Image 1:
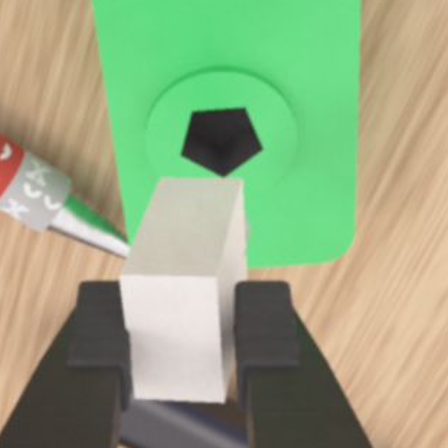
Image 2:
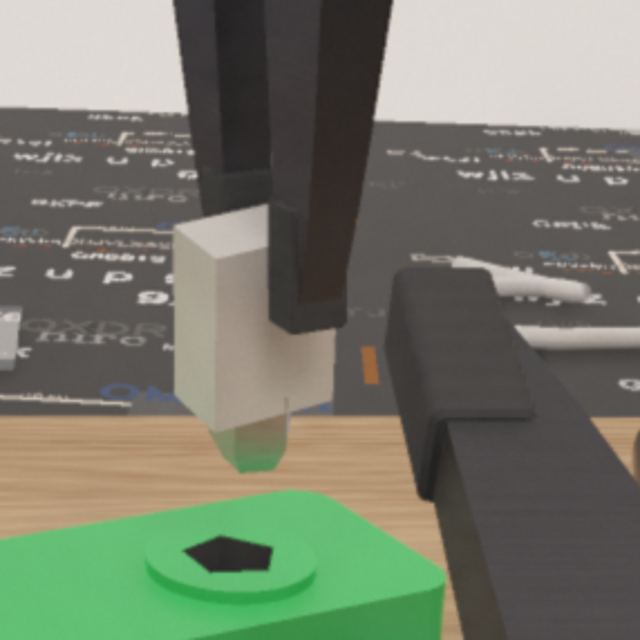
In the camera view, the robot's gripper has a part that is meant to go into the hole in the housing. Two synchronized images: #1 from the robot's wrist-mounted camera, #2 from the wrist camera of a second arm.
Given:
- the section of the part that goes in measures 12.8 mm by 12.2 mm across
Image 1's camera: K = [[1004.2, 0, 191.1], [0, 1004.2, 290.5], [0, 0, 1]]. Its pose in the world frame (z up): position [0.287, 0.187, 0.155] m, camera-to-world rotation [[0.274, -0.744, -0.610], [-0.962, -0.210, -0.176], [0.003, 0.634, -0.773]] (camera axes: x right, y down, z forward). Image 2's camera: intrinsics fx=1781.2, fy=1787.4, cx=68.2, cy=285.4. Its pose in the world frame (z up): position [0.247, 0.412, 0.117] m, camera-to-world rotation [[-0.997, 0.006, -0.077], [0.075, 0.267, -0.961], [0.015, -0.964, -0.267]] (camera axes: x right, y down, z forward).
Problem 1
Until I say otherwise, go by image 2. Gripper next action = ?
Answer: Swing the part's back end 11° further from the camera, pivoting on its tip. Move the part 2.6 mm to the left. Then guide it straight in.
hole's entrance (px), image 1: (220, 140)
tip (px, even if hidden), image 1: (214, 203)
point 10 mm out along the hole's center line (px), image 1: (222, 171)
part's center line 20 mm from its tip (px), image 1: (196, 266)
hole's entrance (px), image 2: (230, 555)
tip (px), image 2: (252, 459)
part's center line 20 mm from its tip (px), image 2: (253, 344)
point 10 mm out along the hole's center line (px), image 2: (233, 495)
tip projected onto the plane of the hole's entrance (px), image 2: (247, 556)
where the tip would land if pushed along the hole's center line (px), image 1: (213, 151)
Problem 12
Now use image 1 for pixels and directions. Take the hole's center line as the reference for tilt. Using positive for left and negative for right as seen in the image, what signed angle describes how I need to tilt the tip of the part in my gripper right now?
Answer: 9°
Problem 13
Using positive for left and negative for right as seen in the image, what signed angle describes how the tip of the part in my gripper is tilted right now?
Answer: -9°
